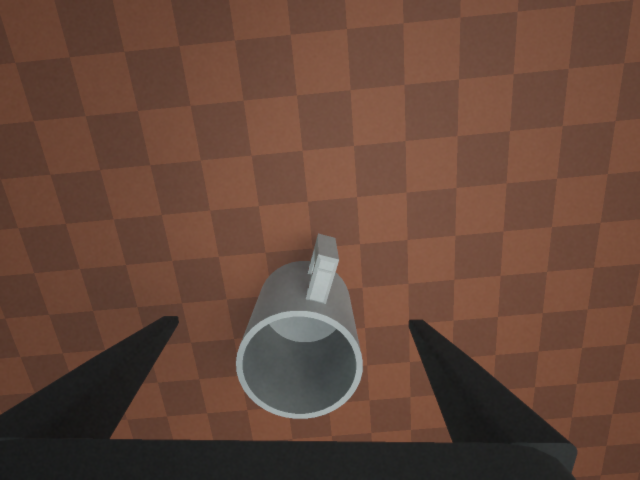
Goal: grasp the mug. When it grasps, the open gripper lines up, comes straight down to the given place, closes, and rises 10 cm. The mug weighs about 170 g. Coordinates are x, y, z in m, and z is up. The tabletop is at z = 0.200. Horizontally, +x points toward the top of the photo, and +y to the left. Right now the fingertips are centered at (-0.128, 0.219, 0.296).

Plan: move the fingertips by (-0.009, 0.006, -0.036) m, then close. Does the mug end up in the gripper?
Yes
